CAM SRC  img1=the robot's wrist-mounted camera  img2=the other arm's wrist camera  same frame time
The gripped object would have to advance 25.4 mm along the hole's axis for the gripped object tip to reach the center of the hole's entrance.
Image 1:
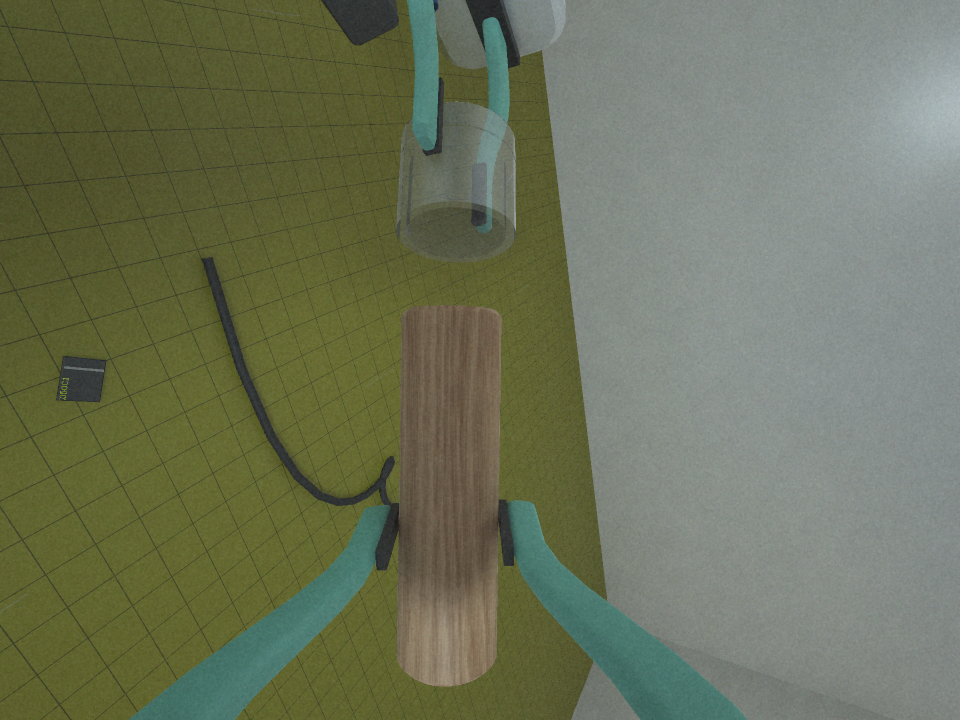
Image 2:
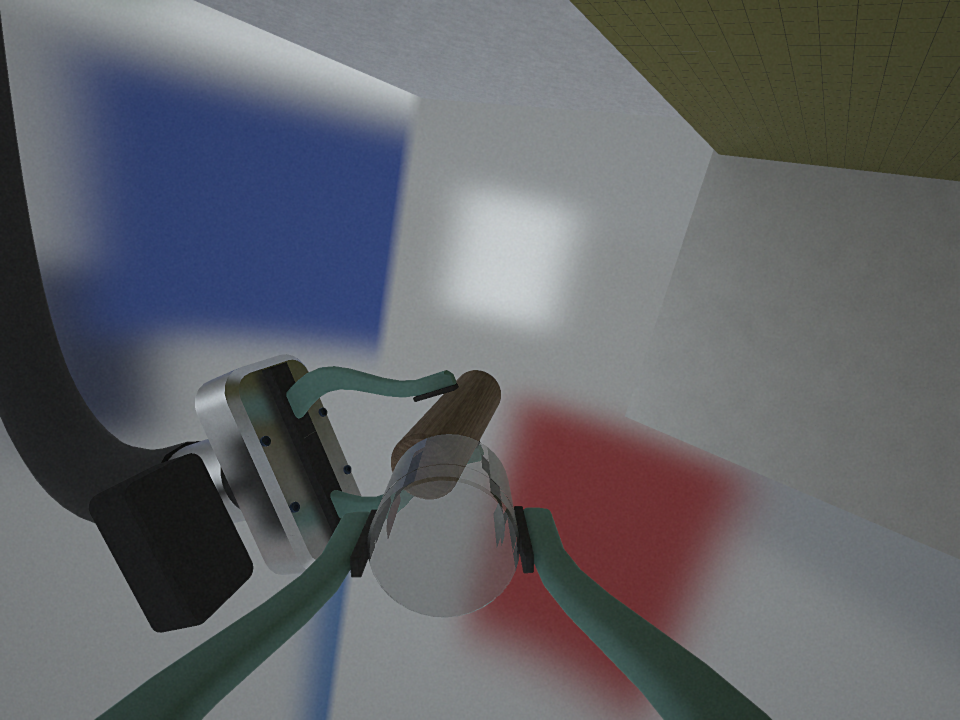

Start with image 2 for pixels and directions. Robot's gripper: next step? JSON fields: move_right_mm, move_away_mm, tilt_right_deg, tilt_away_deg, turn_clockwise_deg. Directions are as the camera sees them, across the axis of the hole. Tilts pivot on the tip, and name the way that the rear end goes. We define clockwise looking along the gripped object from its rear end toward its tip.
{"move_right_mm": 8.8, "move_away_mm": -5.4, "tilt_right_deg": -12, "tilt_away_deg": 8, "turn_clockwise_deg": 0}
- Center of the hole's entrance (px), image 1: (456, 235)
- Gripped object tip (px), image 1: (451, 310)
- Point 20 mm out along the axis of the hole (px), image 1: (454, 305)
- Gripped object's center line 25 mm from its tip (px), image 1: (450, 417)
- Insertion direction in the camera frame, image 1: [0.01, -0.97, 0.25]
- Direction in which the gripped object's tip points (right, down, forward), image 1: [0.01, -1.00, 0.00]
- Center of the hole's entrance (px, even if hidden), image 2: (449, 491)
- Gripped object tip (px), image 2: (423, 468)
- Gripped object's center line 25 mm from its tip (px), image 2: (445, 438)
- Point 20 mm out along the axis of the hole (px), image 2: (452, 464)
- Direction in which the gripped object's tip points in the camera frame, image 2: [-0.22, 0.25, -0.94]
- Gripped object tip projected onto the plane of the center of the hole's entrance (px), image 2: (413, 504)
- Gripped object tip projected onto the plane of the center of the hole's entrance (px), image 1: (454, 214)
